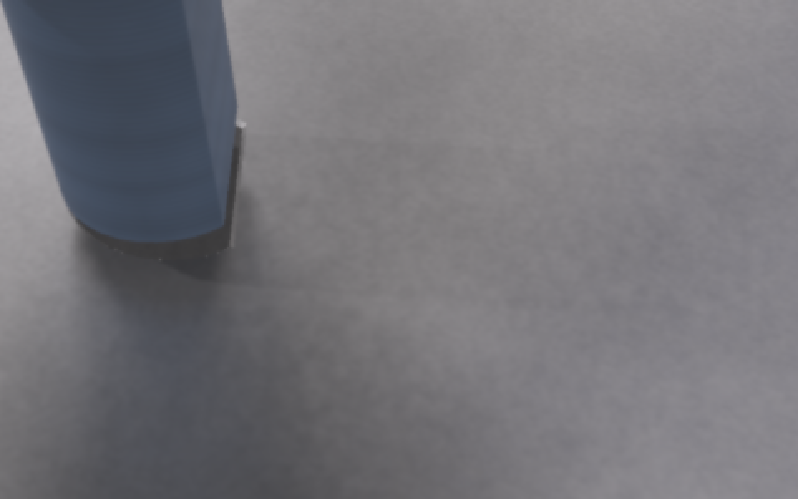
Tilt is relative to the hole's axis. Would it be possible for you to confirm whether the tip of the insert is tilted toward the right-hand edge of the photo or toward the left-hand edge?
It is tilted toward the right-hand edge.

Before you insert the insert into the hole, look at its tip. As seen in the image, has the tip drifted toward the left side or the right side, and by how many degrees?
The right side, 5 degrees

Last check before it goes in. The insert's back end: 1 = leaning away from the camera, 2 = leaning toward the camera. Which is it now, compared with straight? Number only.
1

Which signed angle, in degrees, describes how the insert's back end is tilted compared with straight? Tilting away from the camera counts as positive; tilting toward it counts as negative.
+2°

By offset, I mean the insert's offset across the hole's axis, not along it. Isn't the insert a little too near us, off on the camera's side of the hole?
Yes

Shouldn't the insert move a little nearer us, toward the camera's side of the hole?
No
